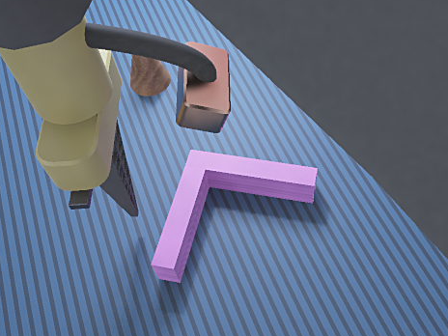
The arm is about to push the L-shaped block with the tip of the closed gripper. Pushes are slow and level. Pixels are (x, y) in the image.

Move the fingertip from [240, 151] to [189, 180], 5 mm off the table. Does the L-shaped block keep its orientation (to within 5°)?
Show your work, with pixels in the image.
In the image, it goes mostly left.
The center of mass is at [221, 196]. Projected to the push's height, it's at [222, 202].
The push's line passes above the center of mass.
Pushing left, above the center of mass, turns it counterclockwise.
Answer: No.
